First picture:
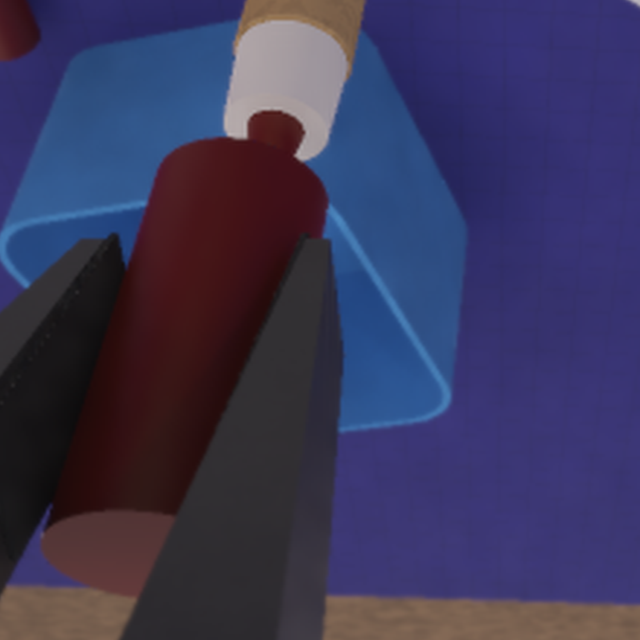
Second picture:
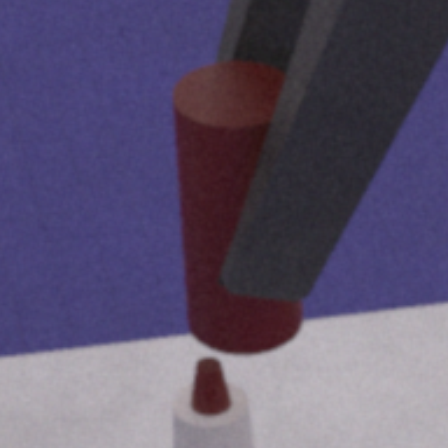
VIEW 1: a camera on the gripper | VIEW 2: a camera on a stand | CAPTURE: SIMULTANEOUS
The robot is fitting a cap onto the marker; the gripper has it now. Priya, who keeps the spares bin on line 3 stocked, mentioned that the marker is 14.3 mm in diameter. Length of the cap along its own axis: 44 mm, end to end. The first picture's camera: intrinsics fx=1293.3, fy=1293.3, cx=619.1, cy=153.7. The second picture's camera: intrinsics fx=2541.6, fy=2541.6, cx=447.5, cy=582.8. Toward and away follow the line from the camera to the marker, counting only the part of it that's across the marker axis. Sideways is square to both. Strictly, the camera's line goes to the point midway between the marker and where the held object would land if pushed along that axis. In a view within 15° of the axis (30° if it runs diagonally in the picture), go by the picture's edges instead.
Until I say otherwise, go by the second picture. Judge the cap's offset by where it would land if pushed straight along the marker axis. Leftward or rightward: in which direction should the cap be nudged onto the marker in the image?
Leftward
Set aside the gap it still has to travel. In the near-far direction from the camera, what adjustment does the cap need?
Move it nearer the camera.
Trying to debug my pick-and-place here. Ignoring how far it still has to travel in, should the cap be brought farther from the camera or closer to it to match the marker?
Closer
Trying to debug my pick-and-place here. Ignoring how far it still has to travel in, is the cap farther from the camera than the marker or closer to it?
Farther
